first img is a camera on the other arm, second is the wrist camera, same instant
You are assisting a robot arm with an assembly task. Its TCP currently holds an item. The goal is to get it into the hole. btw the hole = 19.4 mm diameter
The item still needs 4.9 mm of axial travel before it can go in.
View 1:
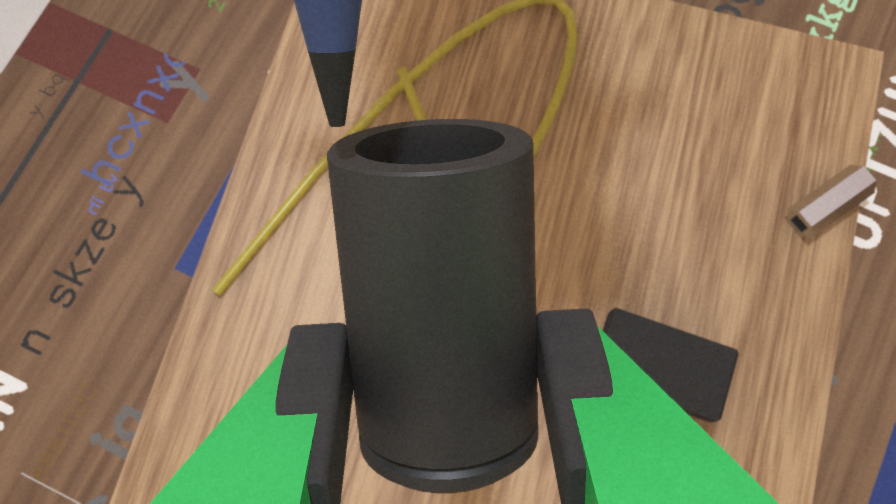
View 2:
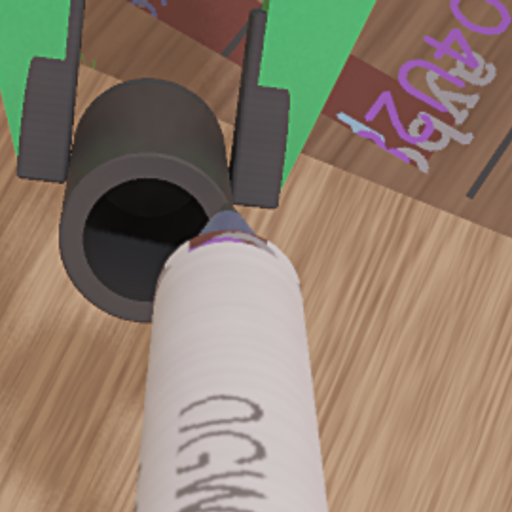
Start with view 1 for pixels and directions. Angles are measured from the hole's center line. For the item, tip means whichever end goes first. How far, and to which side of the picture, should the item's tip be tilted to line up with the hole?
2.0° to the right
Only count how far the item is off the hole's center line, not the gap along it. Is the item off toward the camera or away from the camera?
toward the camera
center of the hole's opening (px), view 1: [429, 142]
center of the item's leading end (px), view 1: [337, 125]
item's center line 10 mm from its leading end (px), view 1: [331, 39]
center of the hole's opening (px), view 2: [147, 241]
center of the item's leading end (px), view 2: [227, 209]
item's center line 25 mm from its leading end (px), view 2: [228, 270]
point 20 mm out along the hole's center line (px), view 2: [147, 289]
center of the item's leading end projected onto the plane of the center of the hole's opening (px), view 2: [226, 198]
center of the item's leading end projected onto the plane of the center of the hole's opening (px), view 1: [341, 164]
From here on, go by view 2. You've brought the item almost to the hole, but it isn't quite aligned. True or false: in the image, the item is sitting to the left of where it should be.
False
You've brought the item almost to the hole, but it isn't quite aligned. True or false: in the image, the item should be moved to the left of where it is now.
True
